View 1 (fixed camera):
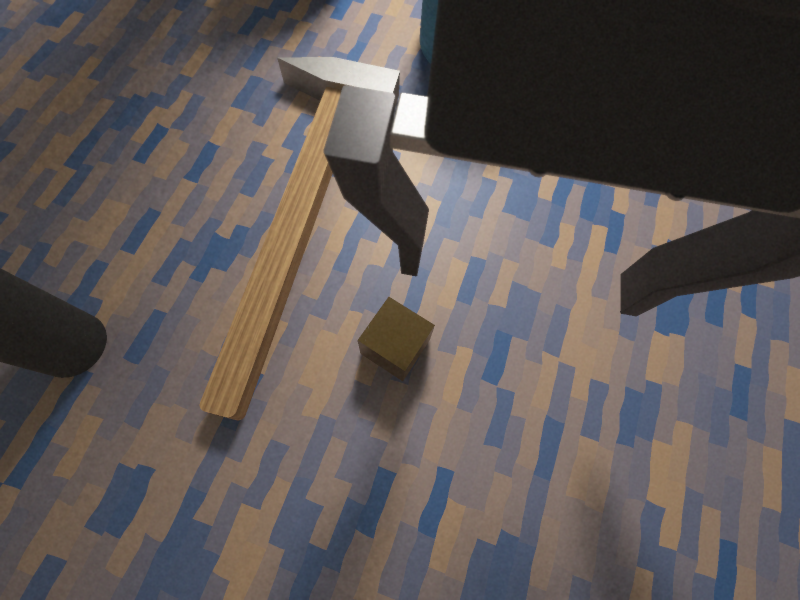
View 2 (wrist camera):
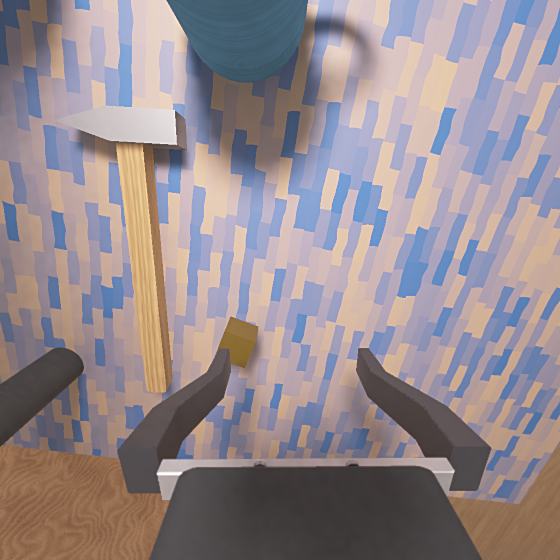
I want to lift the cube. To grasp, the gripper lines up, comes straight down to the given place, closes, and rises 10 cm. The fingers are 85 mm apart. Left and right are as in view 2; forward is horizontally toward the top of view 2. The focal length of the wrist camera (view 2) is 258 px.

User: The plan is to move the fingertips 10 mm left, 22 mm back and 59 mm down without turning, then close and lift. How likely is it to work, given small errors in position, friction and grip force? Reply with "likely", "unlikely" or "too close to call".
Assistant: unlikely

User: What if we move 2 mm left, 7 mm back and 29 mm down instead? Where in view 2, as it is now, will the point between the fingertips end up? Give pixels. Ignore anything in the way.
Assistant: [289, 346]

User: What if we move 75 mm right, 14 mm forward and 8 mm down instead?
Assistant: [402, 335]

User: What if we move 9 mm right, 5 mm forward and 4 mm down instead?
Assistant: [306, 350]

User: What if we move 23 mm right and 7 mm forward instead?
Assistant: [328, 350]
